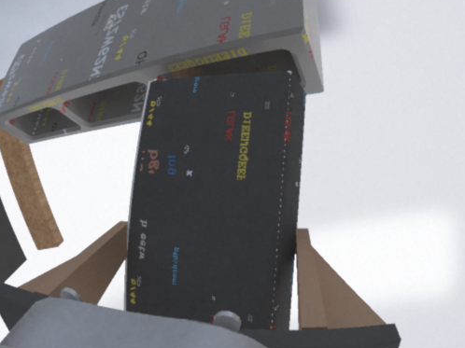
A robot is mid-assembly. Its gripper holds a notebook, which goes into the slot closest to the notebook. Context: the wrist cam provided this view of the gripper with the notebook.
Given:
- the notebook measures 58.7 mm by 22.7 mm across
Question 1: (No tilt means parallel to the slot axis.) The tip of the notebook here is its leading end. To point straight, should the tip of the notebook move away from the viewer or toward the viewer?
away
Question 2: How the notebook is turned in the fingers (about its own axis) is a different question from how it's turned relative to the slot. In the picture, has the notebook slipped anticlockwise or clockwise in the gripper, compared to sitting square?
anticlockwise
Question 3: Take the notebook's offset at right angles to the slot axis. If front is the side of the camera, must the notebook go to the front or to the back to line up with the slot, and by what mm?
To the back, 8.5 mm.
